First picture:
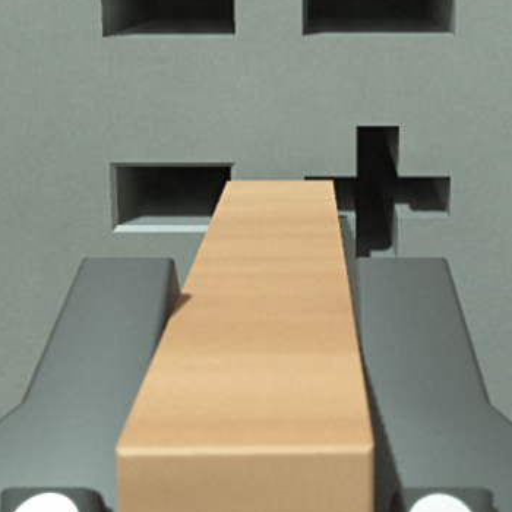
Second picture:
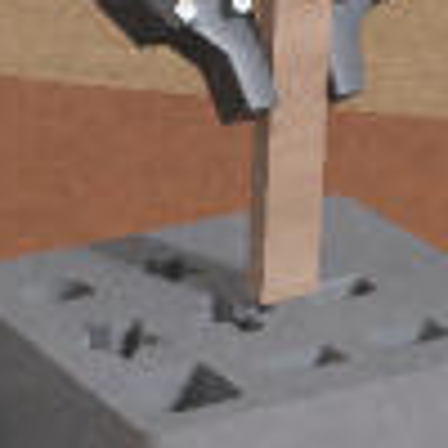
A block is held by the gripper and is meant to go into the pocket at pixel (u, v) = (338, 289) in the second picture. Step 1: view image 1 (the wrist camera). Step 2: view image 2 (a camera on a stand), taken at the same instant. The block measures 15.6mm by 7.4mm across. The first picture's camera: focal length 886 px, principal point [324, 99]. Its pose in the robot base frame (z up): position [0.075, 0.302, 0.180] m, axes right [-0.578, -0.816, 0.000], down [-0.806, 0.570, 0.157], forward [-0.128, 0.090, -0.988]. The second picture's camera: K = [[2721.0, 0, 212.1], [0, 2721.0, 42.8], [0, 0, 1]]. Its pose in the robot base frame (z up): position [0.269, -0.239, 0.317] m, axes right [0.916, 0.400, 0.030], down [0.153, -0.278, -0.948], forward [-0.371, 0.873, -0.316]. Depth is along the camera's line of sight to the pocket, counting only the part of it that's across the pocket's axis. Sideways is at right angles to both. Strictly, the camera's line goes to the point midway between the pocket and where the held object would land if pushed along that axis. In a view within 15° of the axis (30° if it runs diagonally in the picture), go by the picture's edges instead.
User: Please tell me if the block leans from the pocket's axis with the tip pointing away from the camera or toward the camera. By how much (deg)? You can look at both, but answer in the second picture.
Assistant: Away, 3°

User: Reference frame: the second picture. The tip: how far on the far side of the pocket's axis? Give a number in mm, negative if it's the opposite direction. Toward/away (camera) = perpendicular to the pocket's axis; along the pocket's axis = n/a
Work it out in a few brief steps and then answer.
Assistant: The second picture: tip at [281, 293], pocket at [338, 289]
The first picture: tip at [280, 204], pocket at [173, 197]
Let g be the gap along the axis, d the offset away from the second picture's camera, and s the offset to the right in the second picture
s ≈ -13.9 mm
In the second picture it looks -1.7 mm out along the axis: 0.92 g + 0.4 d = -1.7
In the first picture it looks -7.3 mm out along the axis: 0.31 g + 0.95 d - 0.02 s = -7.3
Solving: g = 1.9 mm, d = -8.6 mm
=> -8.6

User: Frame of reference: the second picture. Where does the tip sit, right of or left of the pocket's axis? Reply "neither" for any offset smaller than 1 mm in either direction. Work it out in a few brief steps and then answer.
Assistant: Tip at [281, 293], pocket at [338, 289]
Gap along the axis ≈ 2.0 mm
Pushed straight in, it lands at [281, 300]
Its miss has a component of 56.7 px left
Scale that way ≈ 4.09 px/mm
Offset = 56.7 / 4.09 = 13.9 mm
=> Left

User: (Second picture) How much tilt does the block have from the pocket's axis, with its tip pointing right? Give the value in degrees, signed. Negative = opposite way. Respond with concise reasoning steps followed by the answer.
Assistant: Tip at [281, 293]
50 mm back along its center line: [290, 103]
If it were straight, that would be at [289, 99]
The difference has a component of 1.1 px right
At about 4.22 px/mm, that's 1.1 / 4.22 = 0.3 mm
Its rear end leans asin(0.3 / 50) = 0° that way
=> 0

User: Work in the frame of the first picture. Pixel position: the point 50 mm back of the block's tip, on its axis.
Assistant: [266, 327]

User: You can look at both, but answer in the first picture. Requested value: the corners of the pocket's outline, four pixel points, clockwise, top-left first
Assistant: [114, 167], [230, 167], [231, 227], [116, 227]

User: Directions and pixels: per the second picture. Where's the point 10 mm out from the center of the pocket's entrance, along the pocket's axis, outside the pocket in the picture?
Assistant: [340, 251]

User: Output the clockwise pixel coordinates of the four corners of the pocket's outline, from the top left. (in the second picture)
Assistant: [298, 289], [357, 276], [378, 289], [319, 302]

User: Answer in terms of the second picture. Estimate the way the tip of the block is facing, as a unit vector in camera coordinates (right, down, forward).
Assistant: [-0.03, 0.93, 0.36]

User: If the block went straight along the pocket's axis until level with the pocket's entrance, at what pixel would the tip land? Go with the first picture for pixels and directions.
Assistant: [280, 201]
